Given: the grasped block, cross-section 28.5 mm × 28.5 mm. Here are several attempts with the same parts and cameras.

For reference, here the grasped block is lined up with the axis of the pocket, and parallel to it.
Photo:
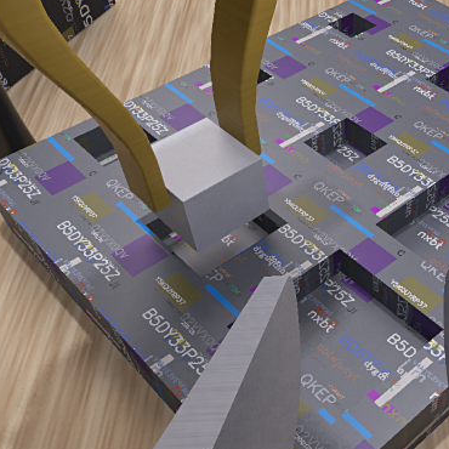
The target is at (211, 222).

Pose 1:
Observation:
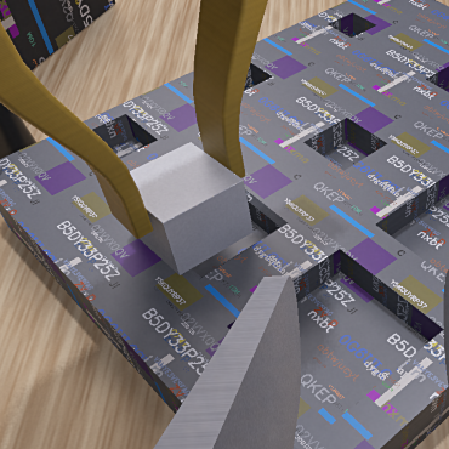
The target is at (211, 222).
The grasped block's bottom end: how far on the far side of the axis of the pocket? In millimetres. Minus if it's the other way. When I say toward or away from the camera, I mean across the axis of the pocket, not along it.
-4

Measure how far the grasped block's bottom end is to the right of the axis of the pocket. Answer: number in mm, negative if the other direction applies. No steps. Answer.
-7

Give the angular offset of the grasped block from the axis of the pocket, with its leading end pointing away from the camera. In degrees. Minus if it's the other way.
-4

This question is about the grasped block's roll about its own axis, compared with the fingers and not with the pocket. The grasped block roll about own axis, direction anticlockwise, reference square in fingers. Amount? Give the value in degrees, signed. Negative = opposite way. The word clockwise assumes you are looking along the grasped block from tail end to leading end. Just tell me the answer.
0

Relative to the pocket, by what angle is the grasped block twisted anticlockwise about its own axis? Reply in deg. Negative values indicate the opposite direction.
0

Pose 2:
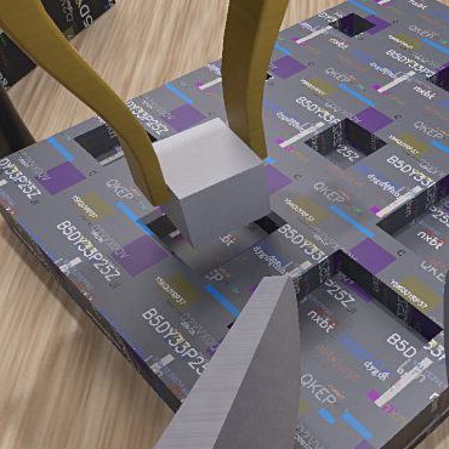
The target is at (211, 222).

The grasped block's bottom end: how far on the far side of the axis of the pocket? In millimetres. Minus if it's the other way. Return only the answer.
2

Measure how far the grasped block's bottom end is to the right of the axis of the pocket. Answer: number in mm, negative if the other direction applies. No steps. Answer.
1

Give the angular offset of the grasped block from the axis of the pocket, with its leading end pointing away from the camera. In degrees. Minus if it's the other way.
0

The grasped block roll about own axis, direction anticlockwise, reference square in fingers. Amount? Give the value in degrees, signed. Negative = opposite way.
0

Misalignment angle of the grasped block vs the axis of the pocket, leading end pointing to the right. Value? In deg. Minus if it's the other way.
0

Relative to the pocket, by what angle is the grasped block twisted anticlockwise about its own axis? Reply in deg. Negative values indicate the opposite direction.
-7

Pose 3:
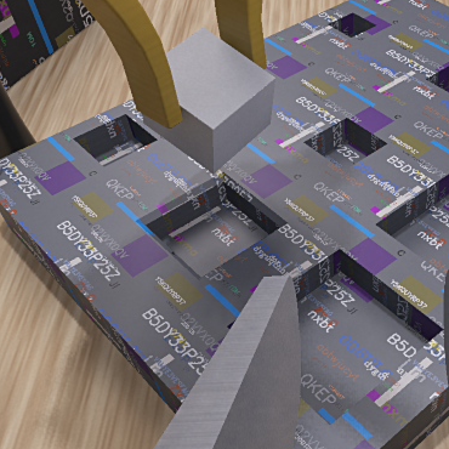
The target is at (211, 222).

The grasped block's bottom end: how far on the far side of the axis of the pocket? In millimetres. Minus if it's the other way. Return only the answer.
19

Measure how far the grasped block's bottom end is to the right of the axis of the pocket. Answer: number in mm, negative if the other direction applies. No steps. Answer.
6

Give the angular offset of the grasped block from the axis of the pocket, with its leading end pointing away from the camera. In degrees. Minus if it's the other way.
15

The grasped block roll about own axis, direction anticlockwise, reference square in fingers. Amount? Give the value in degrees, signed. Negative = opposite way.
5

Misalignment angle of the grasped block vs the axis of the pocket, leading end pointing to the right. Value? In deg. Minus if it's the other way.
-7

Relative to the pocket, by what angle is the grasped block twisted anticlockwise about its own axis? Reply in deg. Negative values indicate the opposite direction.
12

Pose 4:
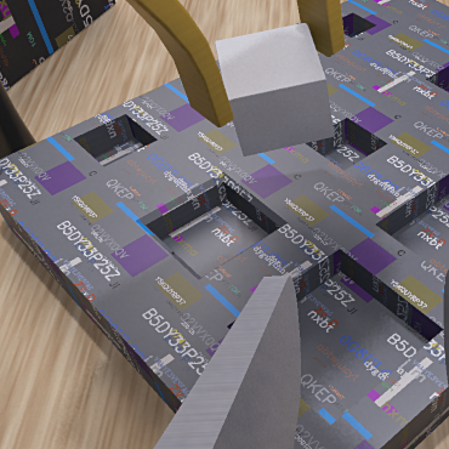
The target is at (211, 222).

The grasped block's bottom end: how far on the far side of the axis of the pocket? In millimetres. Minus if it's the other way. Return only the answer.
11

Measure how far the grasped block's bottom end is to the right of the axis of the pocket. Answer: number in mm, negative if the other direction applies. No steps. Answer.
28

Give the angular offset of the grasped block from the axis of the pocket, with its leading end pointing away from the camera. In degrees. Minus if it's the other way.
4

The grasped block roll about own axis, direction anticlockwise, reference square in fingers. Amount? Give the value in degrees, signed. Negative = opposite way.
-30

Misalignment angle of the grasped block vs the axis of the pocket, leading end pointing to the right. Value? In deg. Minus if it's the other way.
5

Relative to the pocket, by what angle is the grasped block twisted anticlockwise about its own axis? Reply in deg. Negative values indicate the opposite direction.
-30
